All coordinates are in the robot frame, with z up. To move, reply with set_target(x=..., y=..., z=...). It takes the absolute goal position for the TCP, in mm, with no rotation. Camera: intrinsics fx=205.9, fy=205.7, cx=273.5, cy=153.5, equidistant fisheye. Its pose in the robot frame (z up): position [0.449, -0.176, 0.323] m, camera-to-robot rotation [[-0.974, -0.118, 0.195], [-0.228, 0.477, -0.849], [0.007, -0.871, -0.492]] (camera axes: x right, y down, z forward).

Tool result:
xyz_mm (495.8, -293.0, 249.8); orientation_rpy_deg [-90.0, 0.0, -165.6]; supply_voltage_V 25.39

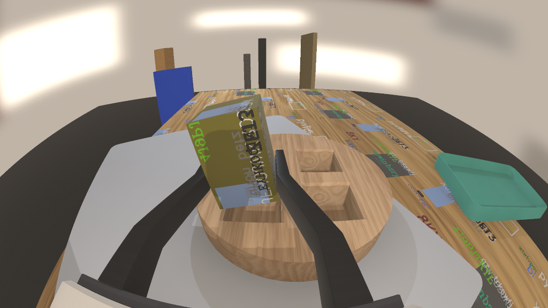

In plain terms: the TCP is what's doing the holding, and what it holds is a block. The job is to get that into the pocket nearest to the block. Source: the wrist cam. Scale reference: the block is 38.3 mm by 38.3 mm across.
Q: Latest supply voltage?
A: 25.39 V
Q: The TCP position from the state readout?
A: (495.8, -293.0, 249.8)
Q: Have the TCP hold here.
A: set_target(x=495.8, y=-293.0, z=249.8)
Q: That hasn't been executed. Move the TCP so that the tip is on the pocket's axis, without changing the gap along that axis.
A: set_target(x=494.5, y=-293.9, z=249.8)
